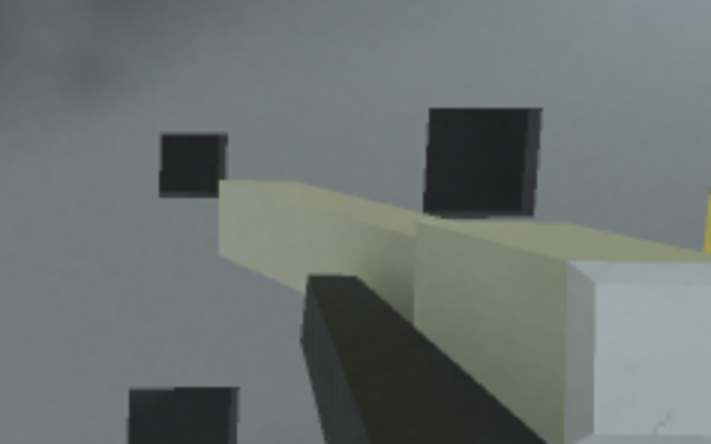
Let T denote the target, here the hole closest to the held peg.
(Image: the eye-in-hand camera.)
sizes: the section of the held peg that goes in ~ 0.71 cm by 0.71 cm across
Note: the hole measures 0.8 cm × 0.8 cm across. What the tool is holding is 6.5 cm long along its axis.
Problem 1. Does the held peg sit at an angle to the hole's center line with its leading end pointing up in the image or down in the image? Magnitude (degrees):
Down, 9°

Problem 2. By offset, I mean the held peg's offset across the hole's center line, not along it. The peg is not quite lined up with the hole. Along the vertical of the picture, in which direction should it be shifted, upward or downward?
Downward

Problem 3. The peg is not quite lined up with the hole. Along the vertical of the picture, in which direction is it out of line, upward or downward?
Upward

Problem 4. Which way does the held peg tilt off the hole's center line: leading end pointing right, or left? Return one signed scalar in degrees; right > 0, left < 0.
0

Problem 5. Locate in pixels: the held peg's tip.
(254, 217)

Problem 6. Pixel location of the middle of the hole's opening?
(193, 166)

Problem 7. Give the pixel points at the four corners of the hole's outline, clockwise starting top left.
(161, 133), (227, 133), (224, 198), (158, 198)

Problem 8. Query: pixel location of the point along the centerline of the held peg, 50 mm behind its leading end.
(522, 309)

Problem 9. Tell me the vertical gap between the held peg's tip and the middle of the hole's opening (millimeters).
35.7 mm

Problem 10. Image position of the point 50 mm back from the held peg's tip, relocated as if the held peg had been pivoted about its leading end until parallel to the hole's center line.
(514, 430)

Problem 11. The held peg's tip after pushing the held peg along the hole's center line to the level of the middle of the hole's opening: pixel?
(156, 136)
